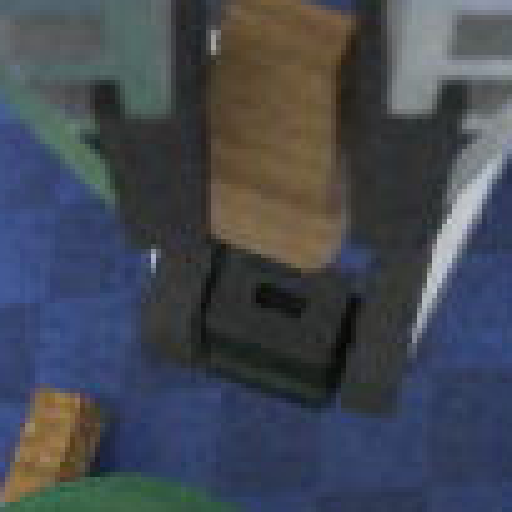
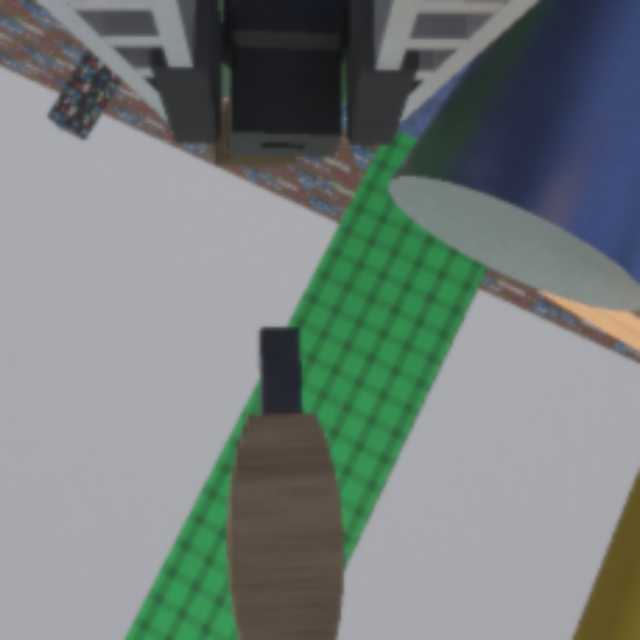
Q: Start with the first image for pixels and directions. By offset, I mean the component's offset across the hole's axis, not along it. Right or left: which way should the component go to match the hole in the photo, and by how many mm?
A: Right, 1.0 mm
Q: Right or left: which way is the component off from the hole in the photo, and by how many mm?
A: Left, 1.0 mm
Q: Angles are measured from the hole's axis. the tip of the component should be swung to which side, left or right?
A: right
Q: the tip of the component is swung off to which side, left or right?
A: left
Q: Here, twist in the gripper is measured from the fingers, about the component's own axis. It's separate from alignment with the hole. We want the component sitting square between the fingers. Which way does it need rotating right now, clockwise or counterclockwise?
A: It needs rotating counterclockwise, by 22°.
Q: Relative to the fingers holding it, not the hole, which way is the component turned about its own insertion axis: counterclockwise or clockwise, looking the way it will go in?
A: Clockwise
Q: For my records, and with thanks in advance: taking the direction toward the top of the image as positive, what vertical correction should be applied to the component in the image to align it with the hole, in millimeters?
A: +2.6 mm
